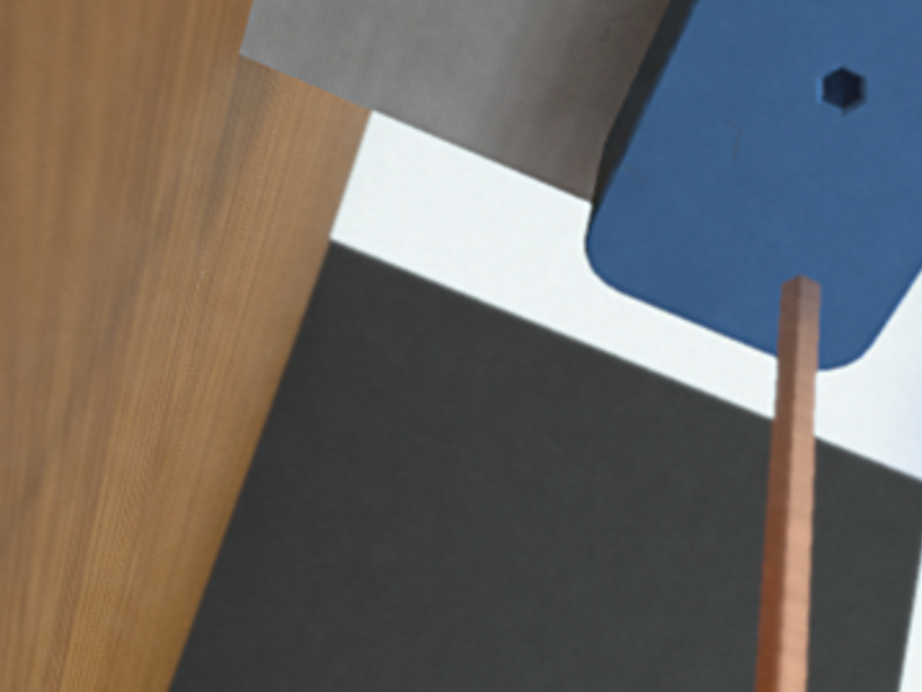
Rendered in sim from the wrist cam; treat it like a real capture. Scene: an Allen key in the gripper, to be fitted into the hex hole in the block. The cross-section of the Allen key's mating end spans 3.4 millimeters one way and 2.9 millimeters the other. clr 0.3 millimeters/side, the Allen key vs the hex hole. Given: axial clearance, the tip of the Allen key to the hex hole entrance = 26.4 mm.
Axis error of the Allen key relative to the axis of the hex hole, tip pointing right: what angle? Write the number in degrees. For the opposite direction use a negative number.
-1
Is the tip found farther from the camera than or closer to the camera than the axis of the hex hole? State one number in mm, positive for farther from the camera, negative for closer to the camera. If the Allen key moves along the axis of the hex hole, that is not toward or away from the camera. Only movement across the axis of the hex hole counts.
1.7
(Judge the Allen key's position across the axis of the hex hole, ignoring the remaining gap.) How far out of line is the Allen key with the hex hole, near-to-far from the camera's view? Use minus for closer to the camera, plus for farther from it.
+1.7 mm
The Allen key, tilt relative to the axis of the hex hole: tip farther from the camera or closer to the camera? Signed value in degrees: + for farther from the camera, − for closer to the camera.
2
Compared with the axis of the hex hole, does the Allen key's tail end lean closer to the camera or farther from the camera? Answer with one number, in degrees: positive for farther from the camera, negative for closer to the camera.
-2
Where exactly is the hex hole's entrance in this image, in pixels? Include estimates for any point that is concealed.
[841, 90]
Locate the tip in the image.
[800, 292]
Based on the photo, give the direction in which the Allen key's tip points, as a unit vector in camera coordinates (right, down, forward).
[0.09, -0.74, 0.67]
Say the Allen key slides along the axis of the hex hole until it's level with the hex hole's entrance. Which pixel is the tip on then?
[814, 108]
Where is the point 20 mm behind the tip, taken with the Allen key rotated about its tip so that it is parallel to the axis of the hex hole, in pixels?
[787, 464]
